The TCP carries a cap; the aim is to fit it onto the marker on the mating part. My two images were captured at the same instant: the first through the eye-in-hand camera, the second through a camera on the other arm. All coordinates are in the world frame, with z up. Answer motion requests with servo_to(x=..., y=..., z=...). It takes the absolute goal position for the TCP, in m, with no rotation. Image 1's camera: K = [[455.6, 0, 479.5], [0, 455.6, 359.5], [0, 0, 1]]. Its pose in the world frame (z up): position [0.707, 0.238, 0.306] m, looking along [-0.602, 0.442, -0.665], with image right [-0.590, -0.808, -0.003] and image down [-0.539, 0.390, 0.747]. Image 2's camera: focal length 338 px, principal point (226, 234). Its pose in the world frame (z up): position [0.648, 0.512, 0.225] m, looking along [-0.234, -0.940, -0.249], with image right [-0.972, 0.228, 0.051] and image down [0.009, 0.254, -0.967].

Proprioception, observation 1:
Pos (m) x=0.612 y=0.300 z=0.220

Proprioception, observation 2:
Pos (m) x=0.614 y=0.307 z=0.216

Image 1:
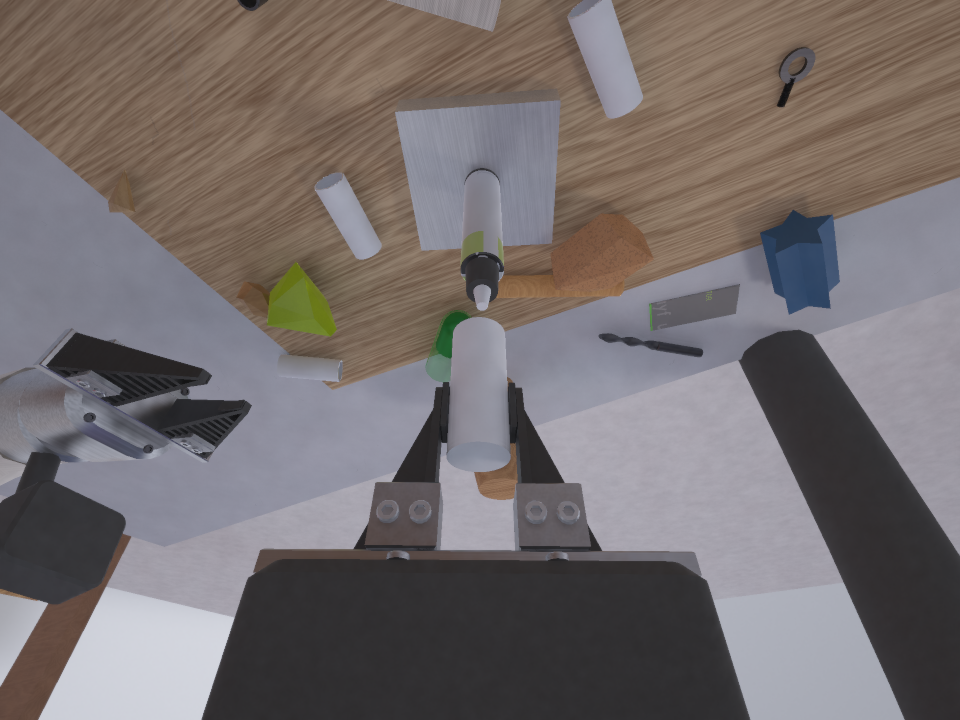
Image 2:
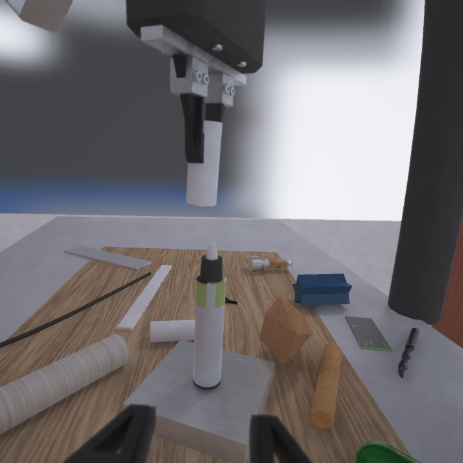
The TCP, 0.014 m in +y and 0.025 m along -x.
servo_to(x=0.589, y=0.321, z=0.216)

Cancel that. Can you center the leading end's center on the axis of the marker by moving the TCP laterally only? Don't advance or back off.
servo_to(x=0.606, y=0.311, z=0.216)
